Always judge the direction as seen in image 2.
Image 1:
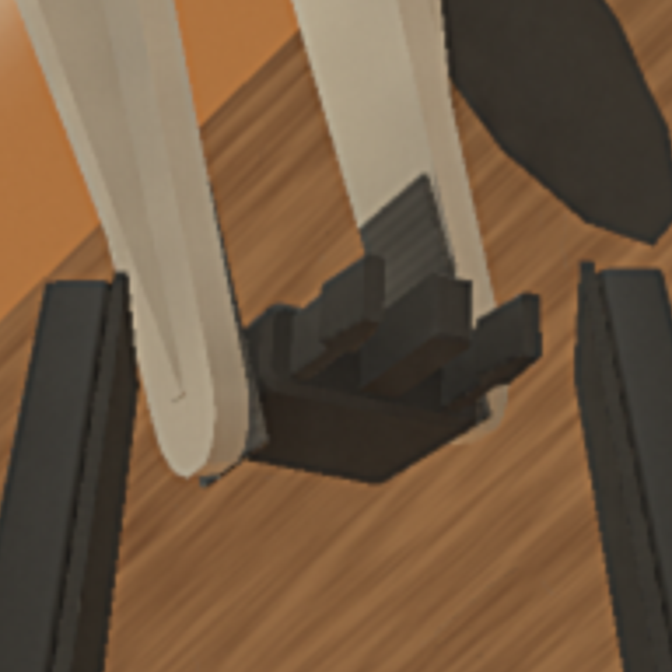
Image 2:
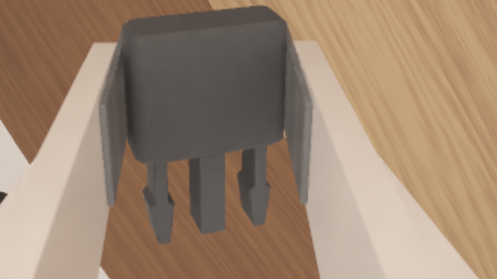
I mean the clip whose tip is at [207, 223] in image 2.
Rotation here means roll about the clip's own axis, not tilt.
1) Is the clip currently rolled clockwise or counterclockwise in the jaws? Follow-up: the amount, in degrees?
Counterclockwise, 17.0 degrees
